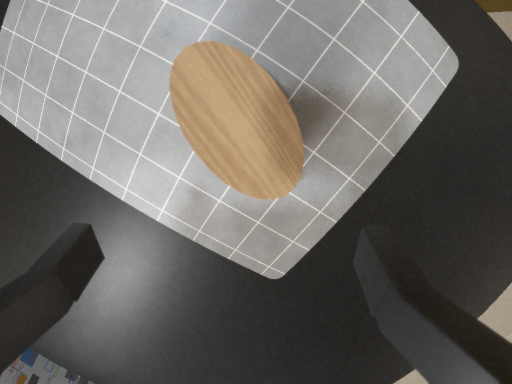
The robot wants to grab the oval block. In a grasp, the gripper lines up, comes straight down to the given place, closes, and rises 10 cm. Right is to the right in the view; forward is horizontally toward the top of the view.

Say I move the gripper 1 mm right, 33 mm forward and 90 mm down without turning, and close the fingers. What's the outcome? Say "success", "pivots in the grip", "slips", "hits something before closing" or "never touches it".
success

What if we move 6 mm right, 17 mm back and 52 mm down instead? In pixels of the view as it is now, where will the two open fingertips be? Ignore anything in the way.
(161, 210) and (332, 209)

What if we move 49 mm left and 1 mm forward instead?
(24, 230) and (213, 244)

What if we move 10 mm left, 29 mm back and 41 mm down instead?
(134, 235) and (305, 238)

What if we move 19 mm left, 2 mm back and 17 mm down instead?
(85, 218) and (297, 222)

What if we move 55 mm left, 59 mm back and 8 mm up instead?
(59, 317) and (212, 348)

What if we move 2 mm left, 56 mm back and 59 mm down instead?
(165, 253) and (308, 254)

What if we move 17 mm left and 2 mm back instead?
(70, 242) and (309, 252)
